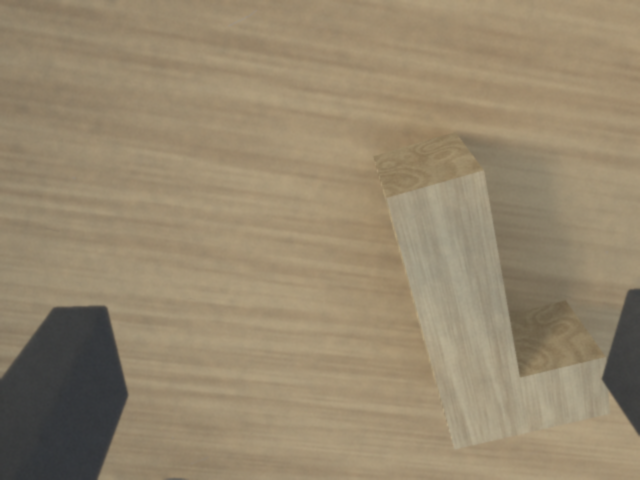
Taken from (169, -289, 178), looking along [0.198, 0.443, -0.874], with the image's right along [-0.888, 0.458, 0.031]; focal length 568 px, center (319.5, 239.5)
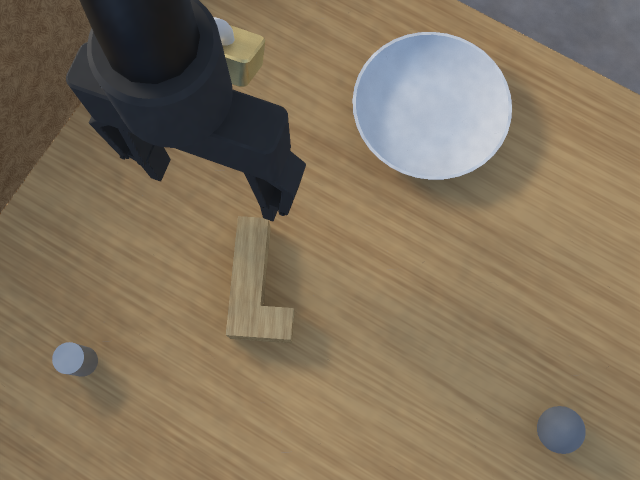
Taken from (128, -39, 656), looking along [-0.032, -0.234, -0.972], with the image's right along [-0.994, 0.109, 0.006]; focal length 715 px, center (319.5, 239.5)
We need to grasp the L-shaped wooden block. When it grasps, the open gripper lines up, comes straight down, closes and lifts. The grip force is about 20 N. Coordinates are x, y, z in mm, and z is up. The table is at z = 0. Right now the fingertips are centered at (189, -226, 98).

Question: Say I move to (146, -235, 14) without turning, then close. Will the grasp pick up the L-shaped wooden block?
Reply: No.

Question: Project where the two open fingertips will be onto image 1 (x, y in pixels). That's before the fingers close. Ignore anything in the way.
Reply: (302, 78) and (611, 71)
